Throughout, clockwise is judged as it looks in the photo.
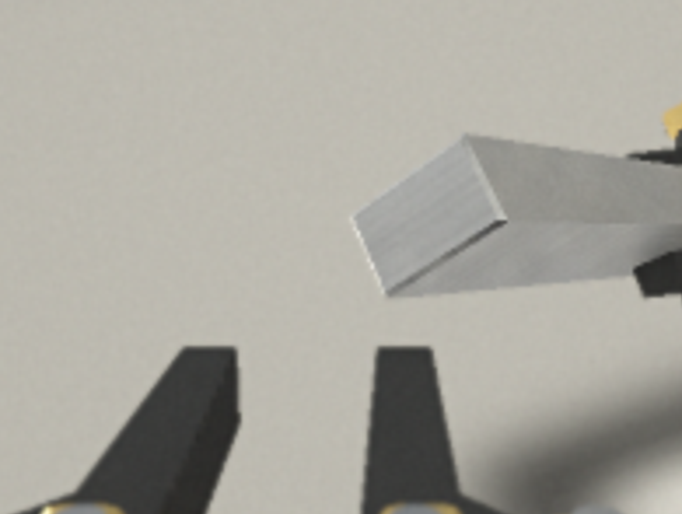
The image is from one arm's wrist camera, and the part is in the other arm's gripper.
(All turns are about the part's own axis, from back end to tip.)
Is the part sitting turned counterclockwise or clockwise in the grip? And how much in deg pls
Counterclockwise, 7°
